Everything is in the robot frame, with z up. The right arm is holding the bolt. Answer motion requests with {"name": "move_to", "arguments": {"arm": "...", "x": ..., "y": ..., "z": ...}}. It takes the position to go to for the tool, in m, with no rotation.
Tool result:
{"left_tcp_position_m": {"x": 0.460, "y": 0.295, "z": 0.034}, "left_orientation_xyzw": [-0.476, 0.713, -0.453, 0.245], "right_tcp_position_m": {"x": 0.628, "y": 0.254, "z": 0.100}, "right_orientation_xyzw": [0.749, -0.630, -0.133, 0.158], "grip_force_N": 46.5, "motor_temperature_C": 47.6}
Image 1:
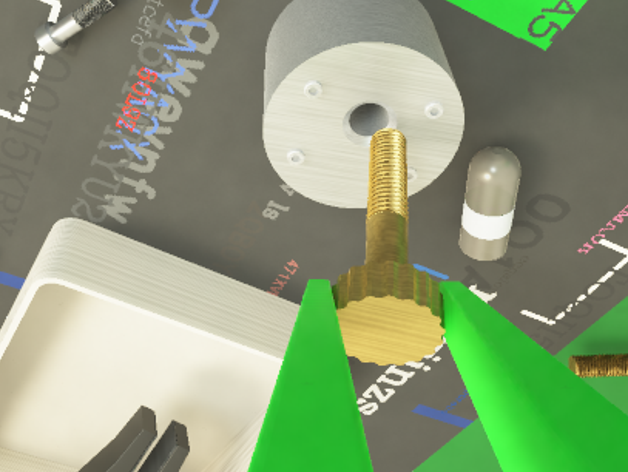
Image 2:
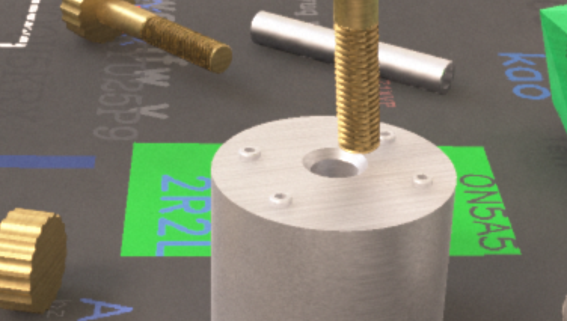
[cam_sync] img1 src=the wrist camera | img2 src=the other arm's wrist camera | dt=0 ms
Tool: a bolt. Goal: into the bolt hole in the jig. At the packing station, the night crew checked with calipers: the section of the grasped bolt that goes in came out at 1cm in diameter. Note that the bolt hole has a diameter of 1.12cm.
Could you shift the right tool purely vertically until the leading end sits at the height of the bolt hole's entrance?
{"name": "move_to", "arguments": {"arm": "right", "x": 0.628, "y": 0.254, "z": 0.095}}
